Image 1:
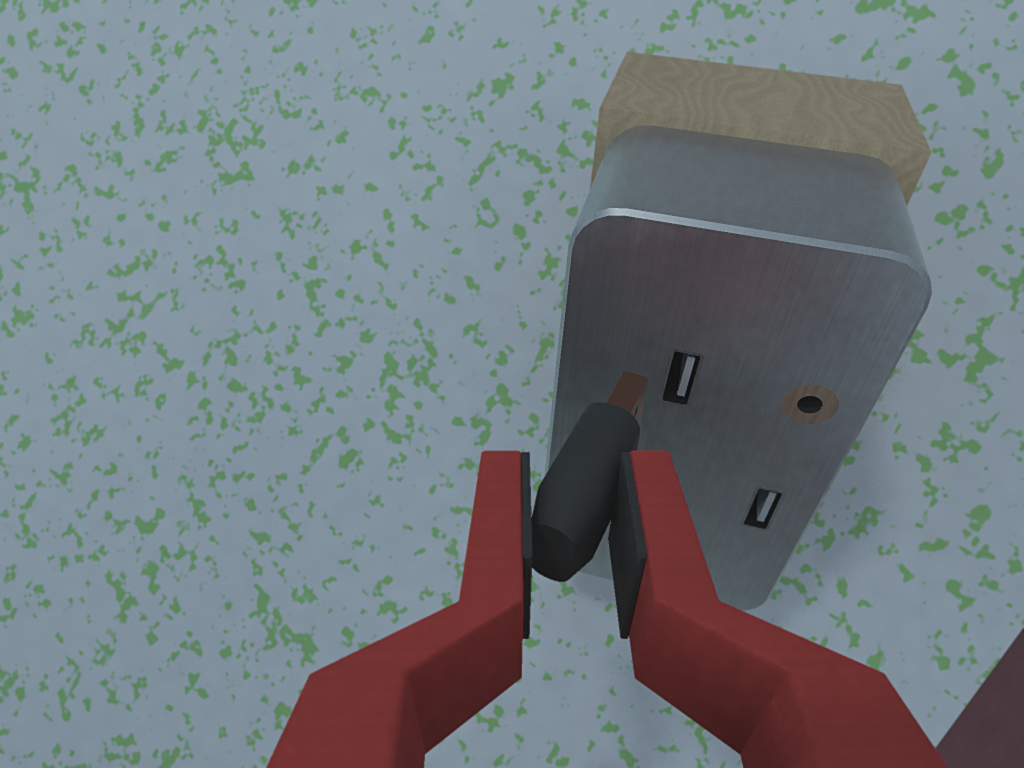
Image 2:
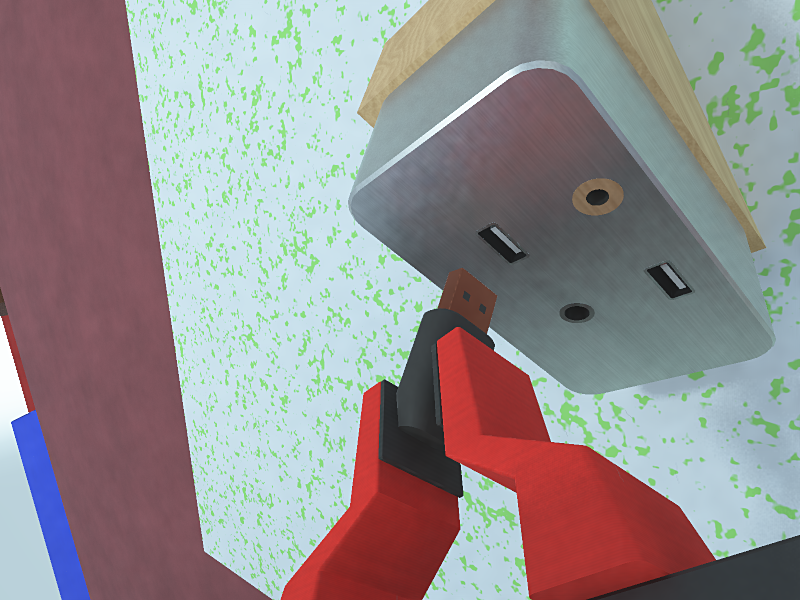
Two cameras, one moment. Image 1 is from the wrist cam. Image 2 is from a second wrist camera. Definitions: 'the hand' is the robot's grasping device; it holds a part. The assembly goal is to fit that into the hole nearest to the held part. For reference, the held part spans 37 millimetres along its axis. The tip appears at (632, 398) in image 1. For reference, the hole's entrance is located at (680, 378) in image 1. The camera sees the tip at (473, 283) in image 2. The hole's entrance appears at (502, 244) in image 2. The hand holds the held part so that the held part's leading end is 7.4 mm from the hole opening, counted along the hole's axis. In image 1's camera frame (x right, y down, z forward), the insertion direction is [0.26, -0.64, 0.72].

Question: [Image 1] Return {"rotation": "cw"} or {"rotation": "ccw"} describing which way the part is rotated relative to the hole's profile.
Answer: {"rotation": "ccw"}
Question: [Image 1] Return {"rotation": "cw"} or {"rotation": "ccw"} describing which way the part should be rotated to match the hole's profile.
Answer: {"rotation": "cw"}
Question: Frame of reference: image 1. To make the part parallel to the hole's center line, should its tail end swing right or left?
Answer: Right
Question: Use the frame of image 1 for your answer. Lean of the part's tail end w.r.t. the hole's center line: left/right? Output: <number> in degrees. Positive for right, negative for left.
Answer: -11
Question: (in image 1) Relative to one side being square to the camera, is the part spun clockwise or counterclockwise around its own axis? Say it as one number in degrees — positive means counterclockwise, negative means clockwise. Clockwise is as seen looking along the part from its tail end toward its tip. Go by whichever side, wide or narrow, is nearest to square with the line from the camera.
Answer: 14
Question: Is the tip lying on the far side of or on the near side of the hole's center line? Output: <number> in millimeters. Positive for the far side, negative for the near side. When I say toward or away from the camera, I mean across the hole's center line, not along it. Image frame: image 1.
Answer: 0.2
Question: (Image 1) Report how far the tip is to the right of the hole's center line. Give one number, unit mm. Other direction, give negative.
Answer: -7.9
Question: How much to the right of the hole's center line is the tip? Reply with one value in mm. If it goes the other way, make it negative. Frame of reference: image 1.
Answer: -7.9
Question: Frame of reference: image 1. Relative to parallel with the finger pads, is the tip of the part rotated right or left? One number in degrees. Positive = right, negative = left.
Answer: 26
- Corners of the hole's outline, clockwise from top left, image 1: (674, 350), (700, 356), (686, 405), (661, 400)
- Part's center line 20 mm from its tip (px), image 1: (592, 473)
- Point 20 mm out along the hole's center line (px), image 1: (670, 456)
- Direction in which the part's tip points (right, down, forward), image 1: [0.44, -0.59, 0.68]
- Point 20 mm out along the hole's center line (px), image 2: (495, 316)
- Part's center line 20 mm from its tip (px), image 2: (450, 361)
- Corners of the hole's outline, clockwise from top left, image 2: (477, 233), (493, 224), (527, 255), (510, 263)
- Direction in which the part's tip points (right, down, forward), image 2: [0.31, -0.83, 0.46]
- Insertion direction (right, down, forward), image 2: [0.18, -0.79, 0.59]
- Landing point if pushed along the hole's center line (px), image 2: (476, 259)
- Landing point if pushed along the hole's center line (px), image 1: (637, 372)
